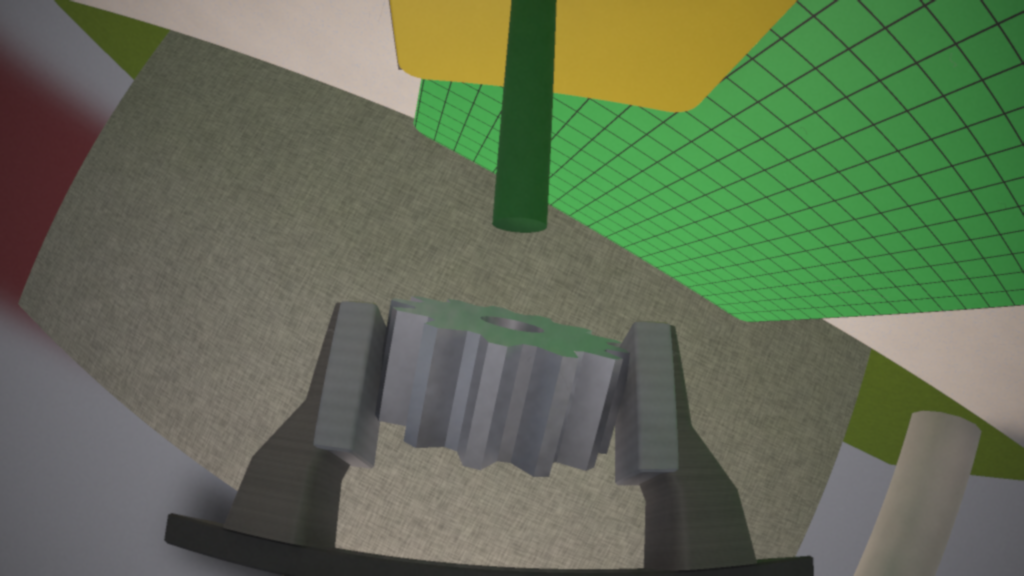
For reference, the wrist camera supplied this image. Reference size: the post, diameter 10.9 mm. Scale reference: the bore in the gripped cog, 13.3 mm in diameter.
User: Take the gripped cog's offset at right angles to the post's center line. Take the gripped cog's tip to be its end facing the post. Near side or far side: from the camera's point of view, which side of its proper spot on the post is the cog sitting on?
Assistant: Far side
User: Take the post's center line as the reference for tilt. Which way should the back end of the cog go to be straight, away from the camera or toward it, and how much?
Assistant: Toward the camera, 13 degrees.
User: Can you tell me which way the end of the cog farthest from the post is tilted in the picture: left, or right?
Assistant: Left
